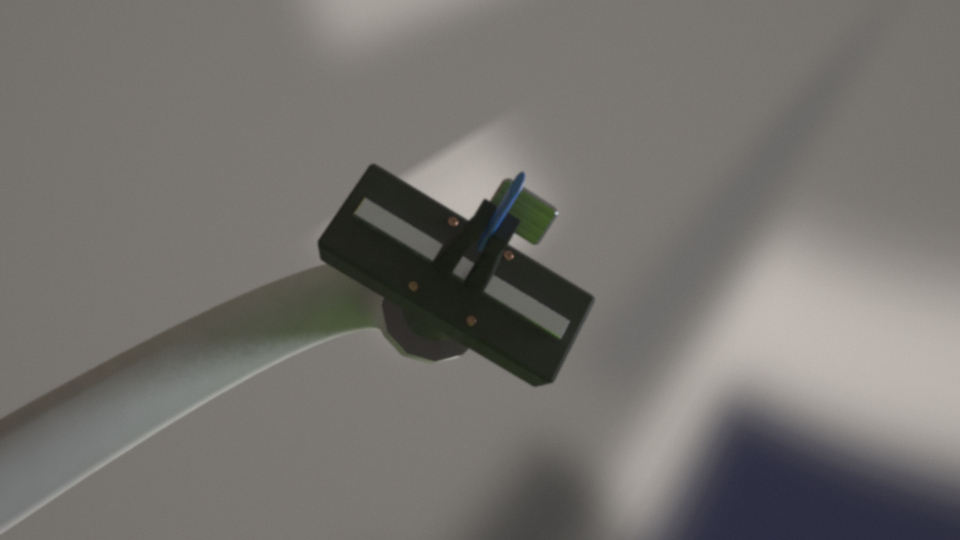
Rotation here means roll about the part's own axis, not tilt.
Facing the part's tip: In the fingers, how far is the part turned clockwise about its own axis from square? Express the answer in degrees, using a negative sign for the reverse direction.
-6
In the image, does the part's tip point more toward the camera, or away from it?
Toward
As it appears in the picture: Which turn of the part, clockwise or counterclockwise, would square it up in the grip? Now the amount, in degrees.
Clockwise, 6°
